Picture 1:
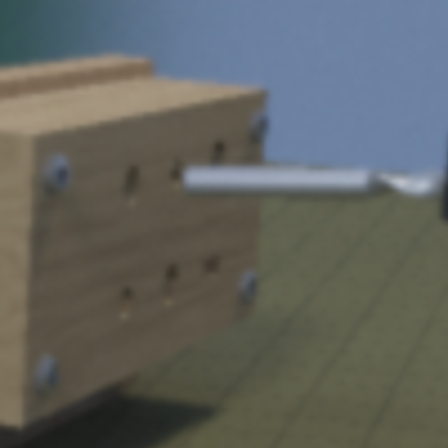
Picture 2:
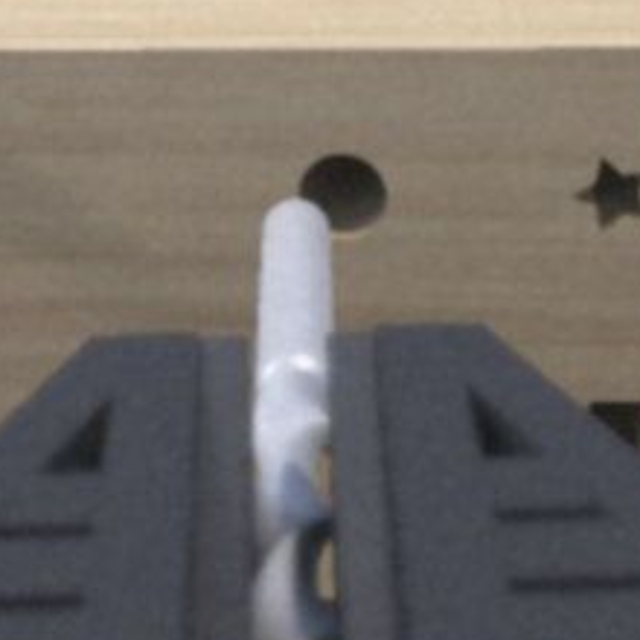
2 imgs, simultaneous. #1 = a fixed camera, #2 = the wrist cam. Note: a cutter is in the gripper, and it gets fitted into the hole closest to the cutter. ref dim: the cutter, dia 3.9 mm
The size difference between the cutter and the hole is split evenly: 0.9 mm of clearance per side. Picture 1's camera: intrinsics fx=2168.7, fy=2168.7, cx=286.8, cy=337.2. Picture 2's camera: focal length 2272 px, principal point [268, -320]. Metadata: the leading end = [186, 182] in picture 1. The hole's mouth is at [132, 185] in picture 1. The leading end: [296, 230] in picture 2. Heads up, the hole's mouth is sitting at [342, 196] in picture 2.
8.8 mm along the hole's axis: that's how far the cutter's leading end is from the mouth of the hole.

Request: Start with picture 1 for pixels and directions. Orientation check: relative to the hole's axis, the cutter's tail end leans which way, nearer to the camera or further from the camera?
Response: Further
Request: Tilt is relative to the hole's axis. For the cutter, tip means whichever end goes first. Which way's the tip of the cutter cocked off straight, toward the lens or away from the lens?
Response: Toward
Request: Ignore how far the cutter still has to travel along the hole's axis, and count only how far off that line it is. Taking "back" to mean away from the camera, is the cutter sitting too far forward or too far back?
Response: too far forward
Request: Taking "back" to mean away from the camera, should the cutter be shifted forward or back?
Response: back
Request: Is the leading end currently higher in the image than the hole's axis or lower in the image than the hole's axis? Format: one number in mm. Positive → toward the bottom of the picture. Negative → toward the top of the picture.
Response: -1.1
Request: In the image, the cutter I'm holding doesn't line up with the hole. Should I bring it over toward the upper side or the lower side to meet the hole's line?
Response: lower
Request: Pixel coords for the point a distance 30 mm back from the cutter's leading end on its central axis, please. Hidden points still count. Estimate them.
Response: [405, 184]
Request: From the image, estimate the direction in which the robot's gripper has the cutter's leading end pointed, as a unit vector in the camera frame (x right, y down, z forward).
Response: [-0.97, -0.03, 0.25]
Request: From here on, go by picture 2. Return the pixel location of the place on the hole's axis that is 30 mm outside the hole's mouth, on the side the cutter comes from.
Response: [312, 429]
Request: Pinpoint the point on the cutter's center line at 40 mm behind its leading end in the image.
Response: [295, 534]
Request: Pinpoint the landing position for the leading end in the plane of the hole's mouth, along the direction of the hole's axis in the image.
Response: [305, 173]
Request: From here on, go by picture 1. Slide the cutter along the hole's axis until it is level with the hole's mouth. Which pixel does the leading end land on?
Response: [126, 176]
